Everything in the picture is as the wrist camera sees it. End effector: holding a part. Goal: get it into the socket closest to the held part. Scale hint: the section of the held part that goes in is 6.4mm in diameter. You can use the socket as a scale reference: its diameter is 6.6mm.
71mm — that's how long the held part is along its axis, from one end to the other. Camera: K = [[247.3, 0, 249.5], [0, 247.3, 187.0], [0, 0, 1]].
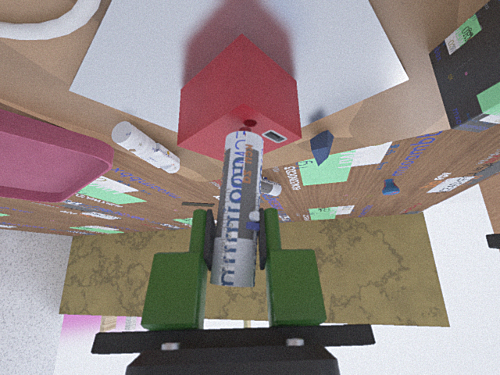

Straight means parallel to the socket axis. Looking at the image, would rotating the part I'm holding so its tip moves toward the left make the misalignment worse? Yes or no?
No
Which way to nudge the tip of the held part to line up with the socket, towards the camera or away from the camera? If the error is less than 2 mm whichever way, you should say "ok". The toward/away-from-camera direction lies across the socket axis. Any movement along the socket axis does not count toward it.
ok
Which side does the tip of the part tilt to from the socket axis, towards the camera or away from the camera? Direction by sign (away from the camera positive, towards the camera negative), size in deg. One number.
0
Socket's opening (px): (249, 123)
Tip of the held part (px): (245, 130)
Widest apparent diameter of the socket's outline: 13 px
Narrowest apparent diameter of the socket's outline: 7 px
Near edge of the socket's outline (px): (249, 119)
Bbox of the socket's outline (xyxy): [243, 119, 256, 127]
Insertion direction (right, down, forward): [-0.02, -0.96, 0.29]
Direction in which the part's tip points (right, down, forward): [0.07, -0.95, 0.30]
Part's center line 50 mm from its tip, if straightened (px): (247, 233)
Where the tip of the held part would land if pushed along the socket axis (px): (245, 124)
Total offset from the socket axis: 2.5 mm
